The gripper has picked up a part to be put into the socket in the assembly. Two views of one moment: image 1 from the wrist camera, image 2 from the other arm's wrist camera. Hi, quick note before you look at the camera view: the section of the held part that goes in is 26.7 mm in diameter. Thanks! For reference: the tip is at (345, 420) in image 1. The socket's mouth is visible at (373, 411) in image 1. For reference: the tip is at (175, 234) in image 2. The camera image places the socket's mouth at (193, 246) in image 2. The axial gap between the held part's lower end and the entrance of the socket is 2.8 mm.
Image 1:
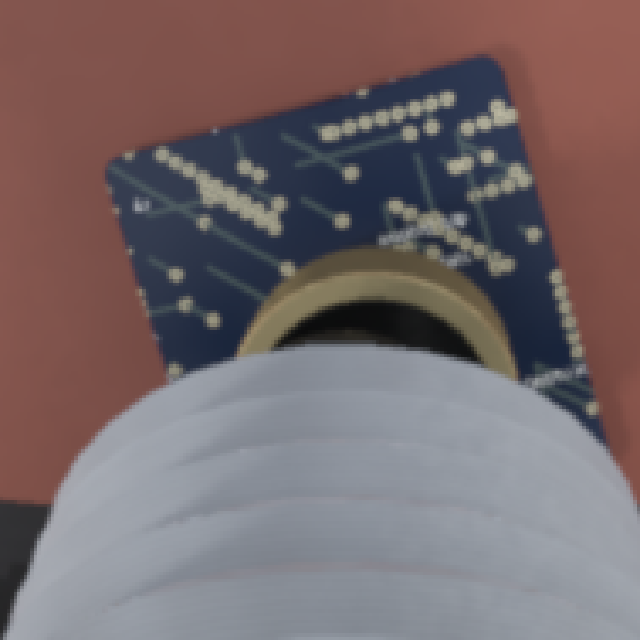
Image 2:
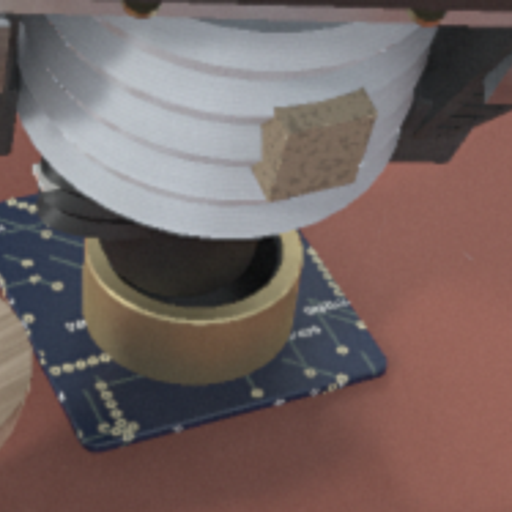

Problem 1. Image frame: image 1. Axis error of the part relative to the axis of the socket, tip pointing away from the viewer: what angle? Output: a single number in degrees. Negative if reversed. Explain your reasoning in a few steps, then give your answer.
If it were straight, the part would be seen about 22° from end-on
It's seen about 32° from end-on
Its tail end leans 32 - 22 = 10° away from the viewer, so its tip points toward the viewer
=> -10
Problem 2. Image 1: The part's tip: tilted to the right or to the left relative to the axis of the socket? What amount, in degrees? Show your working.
Tip at (345, 420)
30 mm back along its center line: (345, 574)
If it were straight, that would be at (325, 531)
The difference has a component of 25.0 px to the right
At about 10.3 px/mm, that's 25.0 / 10.3 = 2.4 mm
Its tail end leans asin(2.4 / 30) = 5° that way, so its tip points to the left
=> 5 deg left
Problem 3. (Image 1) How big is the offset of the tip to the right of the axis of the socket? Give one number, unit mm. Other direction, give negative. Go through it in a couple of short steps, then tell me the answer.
Tip at (345, 420), socket at (373, 411)
Gap along the axis ≈ 2.8 mm
Pushed straight in, it lands at (346, 412)
Its miss has a component of 26.5 px to the left
Scale that way ≈ 8.13 px/mm
Offset = 26.5 / 8.13 = 3.3 mm
=> -3.3
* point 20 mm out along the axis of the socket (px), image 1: (366, 477)
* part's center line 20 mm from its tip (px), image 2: (193, 147)
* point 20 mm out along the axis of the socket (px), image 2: (203, 144)
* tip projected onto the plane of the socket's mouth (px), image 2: (174, 248)
